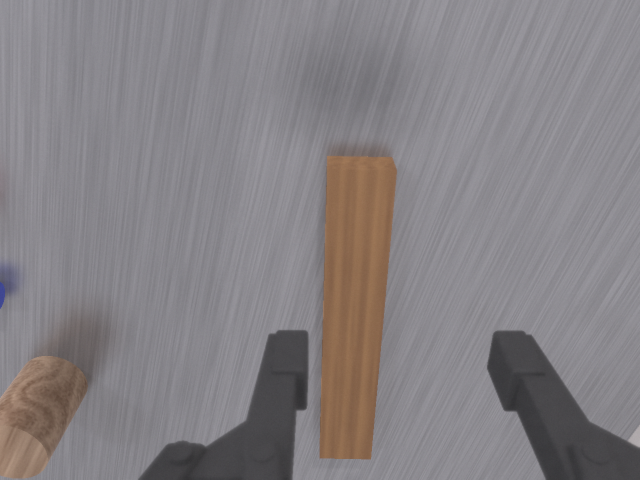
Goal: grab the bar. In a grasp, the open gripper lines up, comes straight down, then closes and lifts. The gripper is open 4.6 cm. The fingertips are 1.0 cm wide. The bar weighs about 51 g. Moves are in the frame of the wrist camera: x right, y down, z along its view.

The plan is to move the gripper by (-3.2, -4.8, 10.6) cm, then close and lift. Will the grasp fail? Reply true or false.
true

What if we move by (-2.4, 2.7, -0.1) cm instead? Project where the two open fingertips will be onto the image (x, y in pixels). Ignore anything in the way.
(213, 456) and (394, 457)

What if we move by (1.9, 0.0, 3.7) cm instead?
(369, 326) and (511, 326)

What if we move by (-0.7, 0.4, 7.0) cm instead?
(295, 321) and (414, 322)

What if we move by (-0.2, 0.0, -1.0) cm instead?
(299, 358) and (494, 358)
